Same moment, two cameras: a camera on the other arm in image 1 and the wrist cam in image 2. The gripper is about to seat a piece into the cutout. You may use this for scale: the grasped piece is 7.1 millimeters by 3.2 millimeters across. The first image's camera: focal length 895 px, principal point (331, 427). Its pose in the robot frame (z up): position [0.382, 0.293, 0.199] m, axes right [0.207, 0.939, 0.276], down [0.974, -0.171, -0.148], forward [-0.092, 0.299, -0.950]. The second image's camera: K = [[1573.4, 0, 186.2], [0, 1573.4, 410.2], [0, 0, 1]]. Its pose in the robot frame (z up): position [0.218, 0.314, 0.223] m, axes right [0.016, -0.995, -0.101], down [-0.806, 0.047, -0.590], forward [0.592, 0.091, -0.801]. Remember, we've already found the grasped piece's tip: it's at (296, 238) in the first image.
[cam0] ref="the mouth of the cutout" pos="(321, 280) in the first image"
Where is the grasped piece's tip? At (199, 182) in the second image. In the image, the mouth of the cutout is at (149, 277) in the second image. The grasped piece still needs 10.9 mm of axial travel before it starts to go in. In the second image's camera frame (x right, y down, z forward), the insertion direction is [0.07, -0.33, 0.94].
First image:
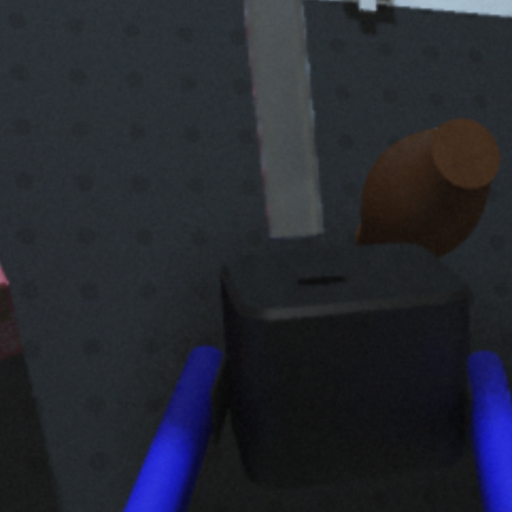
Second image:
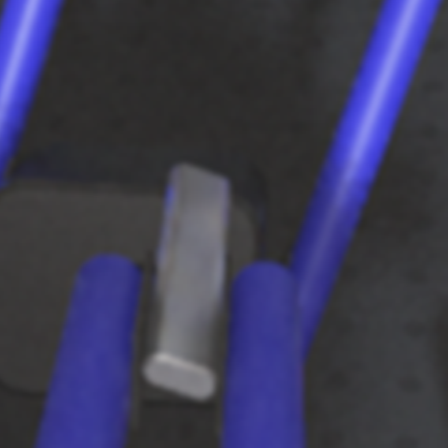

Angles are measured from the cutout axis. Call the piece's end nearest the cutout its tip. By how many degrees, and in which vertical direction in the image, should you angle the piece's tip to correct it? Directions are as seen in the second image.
12° down

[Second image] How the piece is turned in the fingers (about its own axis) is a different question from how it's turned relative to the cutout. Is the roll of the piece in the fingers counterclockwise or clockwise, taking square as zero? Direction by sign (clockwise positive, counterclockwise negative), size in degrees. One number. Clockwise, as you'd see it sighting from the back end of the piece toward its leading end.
18

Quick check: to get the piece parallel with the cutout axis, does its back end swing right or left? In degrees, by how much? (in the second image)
1 degree left

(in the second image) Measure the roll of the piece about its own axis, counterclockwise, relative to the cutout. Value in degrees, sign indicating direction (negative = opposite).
-18

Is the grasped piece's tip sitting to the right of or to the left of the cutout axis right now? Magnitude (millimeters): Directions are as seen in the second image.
6.9 mm right

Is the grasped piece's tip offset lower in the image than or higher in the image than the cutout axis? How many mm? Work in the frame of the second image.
14.3 mm higher

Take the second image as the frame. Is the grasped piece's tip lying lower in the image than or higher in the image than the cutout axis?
higher
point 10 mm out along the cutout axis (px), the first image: (319, 213)
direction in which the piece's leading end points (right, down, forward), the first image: [0.09, 0.95, 0.28]
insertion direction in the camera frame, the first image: [0.01, 0.89, 0.46]
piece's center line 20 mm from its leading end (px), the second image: (192, 256)
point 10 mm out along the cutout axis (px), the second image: (142, 298)
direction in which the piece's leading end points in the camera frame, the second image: [0.05, -0.51, 0.86]
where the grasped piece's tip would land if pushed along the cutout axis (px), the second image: (205, 165)
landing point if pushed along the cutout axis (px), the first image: (299, 318)

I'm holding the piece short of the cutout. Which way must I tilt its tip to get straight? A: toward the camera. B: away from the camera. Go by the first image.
B

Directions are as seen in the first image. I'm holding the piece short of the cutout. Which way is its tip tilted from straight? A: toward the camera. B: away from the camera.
A
